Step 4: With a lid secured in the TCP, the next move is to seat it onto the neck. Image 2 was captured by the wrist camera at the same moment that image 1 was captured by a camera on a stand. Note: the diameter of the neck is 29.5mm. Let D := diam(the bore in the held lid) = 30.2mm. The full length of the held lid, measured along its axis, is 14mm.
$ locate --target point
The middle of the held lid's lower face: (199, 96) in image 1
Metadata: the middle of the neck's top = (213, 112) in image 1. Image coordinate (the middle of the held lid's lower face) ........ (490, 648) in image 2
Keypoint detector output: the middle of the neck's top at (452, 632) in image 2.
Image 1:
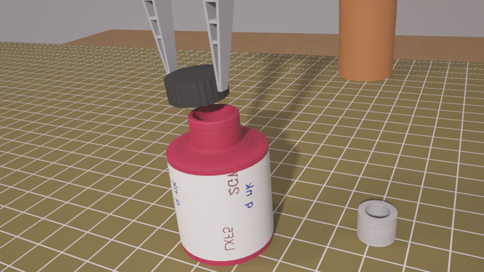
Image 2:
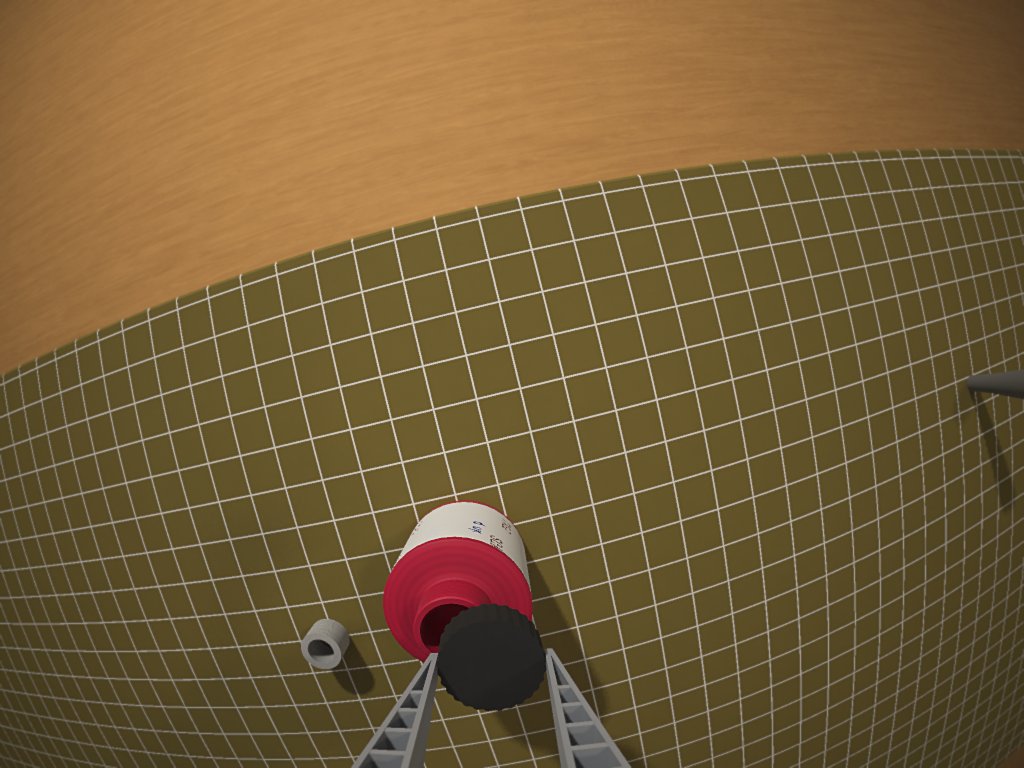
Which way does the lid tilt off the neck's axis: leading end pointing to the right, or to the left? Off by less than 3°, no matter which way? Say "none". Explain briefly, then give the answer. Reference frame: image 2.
Leading end at (490, 648)
10 mm back along its center line: (491, 662)
If it were straight, that would be at (490, 663)
The difference has a component of 1.1 px to the right
At about 2.99 px/mm, that's 1.1 / 2.99 = 0.4 mm
Its back end leans asin(0.4 / 10) = 2° that way, so its leading end points to the left
=> none
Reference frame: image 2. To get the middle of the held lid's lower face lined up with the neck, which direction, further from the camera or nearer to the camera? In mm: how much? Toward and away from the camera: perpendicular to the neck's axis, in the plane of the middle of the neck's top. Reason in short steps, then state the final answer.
Image 2: leading end at (490, 648), neck at (452, 632)
Image 1: leading end at (199, 96), neck at (213, 112)
Let g be the gap along the axis, d the offset away from image 2's camera, and s the offset to the right in image 2
s ≈ 13.9 mm
In image 2 it looks 3.6 mm out along the axis: 0.47 g + 0.88 d - 0.07 s = 3.6
In image 1 it looks 10.3 mm out along the axis: 0.93 g + 0.22 d + 0.29 s = 10.3
Solving: g = 6.3 mm, d = 1.8 mm
=> Nearer, 1.8 mm
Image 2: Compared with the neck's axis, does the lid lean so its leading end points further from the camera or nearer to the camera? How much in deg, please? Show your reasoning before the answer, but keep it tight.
If it were straight, the lid would be seen about 30° from end-on
It's seen about 27° from end-on
Its back end leans 30 - 27 = 3° nearer to the camera, so its leading end points further from the camera
=> Further, 3°
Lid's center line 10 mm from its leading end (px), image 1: (196, 80)
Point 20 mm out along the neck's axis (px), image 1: (209, 78)
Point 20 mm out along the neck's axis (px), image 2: (448, 660)
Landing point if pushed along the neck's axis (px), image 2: (490, 640)
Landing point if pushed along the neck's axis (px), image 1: (200, 106)
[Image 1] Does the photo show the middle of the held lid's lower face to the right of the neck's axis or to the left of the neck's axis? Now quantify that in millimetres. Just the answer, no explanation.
Left, 7.0 mm
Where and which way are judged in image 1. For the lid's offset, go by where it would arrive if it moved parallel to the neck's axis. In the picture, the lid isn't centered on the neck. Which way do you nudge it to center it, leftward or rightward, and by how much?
Rightward, 7.0 mm
